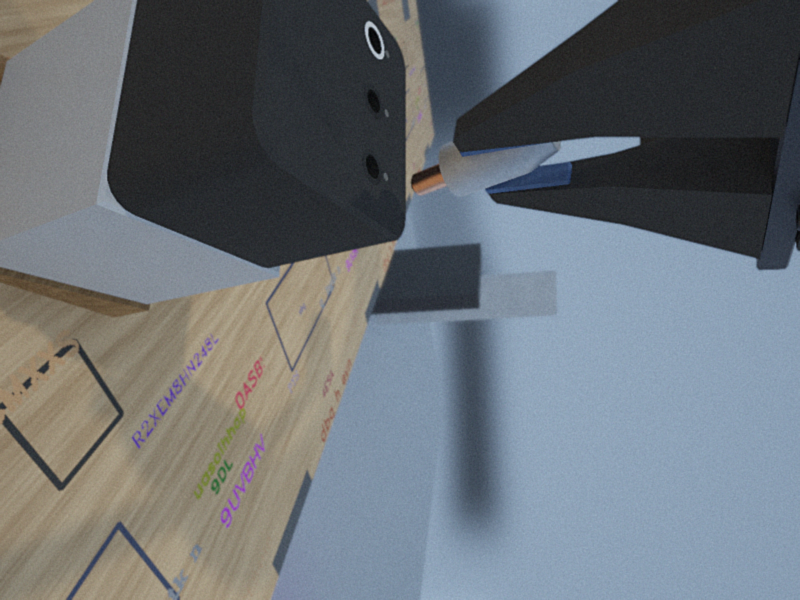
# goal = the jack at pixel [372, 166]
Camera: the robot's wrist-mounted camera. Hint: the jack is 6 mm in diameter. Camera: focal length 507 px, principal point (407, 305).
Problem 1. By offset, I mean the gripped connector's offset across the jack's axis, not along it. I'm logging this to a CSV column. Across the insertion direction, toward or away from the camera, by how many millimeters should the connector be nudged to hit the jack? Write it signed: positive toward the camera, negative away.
1
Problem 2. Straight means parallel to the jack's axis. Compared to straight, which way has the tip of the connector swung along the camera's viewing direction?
Away from the camera
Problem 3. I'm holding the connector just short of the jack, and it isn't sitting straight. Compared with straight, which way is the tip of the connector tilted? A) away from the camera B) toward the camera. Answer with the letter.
A
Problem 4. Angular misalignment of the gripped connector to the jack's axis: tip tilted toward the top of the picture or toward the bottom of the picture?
Down
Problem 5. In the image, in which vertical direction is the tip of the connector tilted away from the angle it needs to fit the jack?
Down
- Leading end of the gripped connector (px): (415, 185)
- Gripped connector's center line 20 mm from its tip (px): (488, 157)
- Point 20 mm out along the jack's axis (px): (446, 144)
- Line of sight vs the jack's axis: 62°
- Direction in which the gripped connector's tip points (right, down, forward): [-0.79, 0.17, 0.59]
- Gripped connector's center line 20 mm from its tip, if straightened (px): (494, 164)
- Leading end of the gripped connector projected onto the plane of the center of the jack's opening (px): (381, 194)
